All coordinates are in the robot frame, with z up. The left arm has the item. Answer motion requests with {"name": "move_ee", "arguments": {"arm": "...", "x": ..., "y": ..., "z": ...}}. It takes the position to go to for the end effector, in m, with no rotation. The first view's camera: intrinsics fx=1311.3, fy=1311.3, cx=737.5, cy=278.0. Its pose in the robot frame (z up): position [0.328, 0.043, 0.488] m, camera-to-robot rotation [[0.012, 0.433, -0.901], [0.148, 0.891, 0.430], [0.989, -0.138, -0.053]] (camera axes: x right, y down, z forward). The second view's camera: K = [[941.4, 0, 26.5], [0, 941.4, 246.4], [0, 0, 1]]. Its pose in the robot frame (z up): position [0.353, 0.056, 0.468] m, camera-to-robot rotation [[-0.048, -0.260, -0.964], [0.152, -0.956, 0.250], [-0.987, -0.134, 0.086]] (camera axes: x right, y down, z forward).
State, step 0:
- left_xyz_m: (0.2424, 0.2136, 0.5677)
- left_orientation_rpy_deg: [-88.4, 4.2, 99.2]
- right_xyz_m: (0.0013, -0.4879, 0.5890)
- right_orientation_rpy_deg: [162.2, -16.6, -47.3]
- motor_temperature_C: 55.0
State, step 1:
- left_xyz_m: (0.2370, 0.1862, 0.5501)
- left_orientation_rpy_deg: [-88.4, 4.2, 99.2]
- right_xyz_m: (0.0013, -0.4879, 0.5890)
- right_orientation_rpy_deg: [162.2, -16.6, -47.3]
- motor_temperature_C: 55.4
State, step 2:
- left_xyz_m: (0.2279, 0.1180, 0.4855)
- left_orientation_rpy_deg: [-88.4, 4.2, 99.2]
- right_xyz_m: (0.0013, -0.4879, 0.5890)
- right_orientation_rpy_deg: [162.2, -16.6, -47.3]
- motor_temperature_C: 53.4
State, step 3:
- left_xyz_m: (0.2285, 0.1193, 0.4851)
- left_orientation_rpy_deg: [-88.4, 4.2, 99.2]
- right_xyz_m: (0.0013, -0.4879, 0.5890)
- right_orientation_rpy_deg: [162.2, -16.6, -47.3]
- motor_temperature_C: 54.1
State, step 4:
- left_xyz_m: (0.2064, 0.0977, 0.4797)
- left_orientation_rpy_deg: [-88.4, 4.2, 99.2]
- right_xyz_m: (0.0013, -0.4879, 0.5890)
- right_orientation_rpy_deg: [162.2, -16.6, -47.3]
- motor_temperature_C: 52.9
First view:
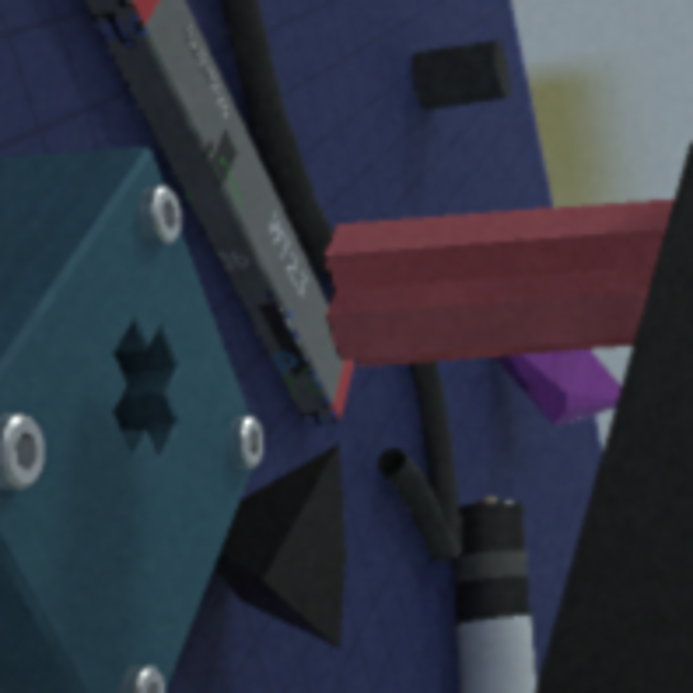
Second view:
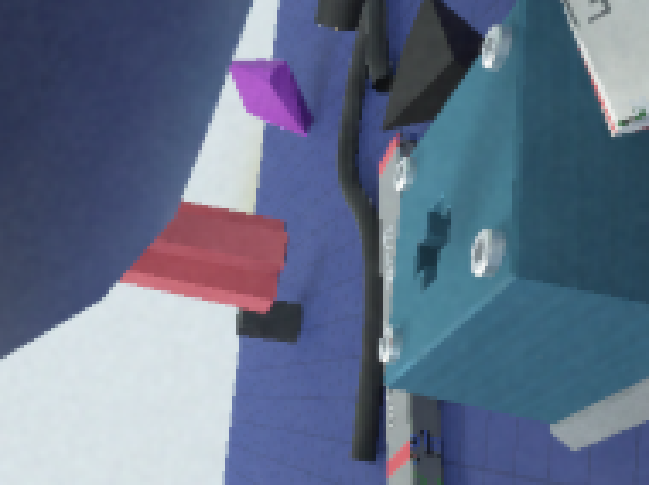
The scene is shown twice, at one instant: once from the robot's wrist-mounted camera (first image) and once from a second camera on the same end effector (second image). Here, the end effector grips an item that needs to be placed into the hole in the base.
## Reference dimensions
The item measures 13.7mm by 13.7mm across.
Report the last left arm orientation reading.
[-88.4, 4.2, 99.2]
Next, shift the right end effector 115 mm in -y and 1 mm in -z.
{"name": "move_ee", "arguments": {"arm": "right", "x": 0.0013, "y": -0.6029, "z": 0.5880}}
